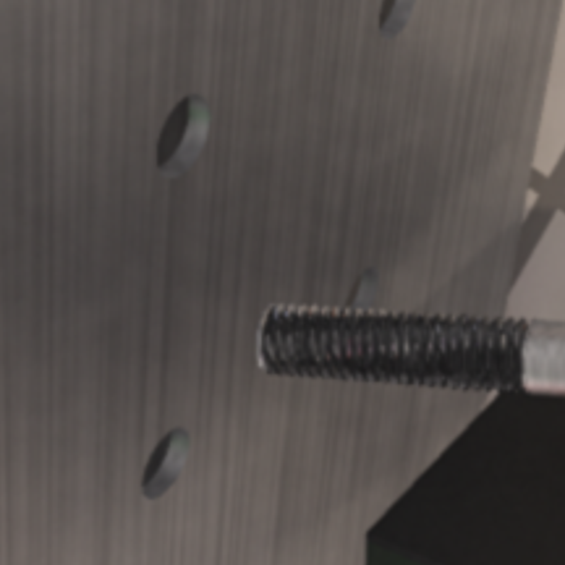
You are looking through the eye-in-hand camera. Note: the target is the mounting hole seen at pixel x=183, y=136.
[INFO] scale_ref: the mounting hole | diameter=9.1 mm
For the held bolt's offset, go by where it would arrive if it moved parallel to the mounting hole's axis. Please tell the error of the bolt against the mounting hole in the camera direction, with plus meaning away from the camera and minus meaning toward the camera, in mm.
+17 mm
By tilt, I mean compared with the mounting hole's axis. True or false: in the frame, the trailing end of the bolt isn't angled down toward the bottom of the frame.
True
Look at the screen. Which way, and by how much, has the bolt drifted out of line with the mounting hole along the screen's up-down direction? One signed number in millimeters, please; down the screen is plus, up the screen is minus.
+16 mm
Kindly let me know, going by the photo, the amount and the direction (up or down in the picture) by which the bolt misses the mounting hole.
Down, 16 mm
